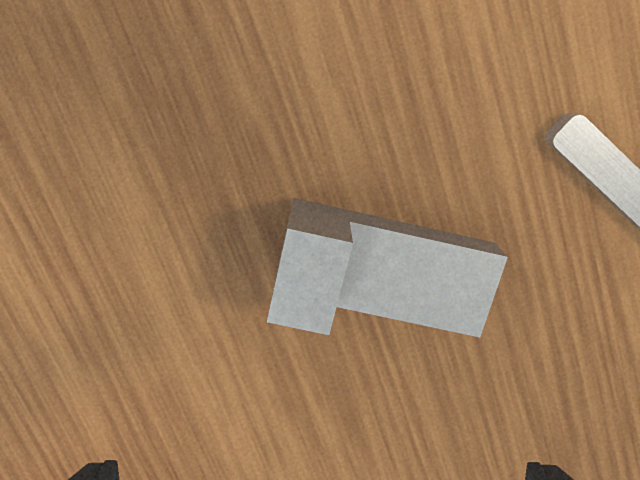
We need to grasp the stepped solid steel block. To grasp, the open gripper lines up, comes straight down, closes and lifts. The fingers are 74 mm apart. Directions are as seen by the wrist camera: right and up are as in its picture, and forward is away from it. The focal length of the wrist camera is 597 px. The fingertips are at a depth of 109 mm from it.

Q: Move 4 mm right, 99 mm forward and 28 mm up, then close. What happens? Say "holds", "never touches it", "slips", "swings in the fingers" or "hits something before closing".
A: holds
